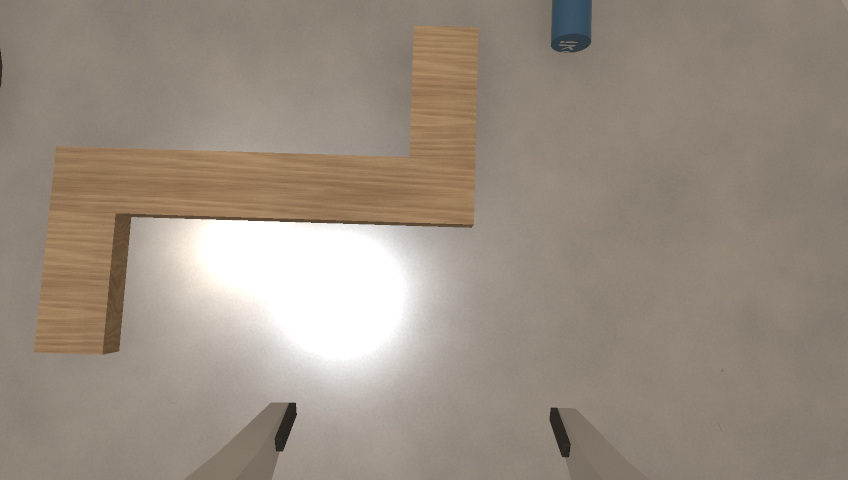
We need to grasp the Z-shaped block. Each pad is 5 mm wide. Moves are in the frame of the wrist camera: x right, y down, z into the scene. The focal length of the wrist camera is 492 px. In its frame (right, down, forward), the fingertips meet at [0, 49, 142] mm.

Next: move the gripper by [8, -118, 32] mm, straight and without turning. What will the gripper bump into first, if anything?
Nothing
